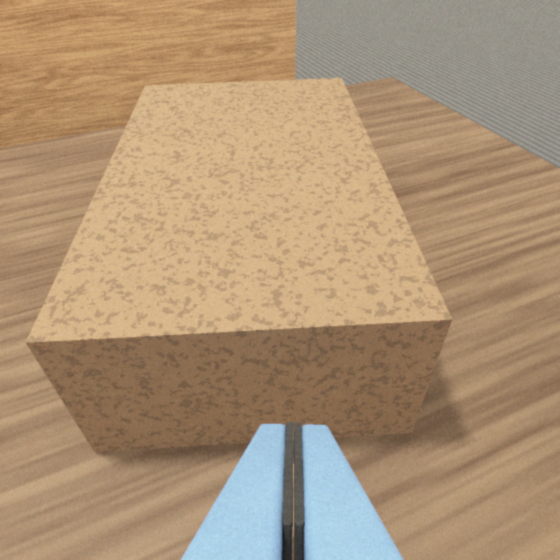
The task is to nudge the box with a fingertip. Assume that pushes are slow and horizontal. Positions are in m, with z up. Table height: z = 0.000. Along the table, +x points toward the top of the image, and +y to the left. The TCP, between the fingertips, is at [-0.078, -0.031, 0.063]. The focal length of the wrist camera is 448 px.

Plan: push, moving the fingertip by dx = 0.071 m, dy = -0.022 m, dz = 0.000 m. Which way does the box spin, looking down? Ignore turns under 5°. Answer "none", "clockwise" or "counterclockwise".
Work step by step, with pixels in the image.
The push goes from [293, 436] to [349, 258].
In the image, it goes mostly up.
The center of mass is at [248, 219]. Projected to the push's height, it's at [244, 170].
The push's line passes right of the center of mass.
Pushing up, right of the center of mass, turns it counterclockwise.
Answer: counterclockwise
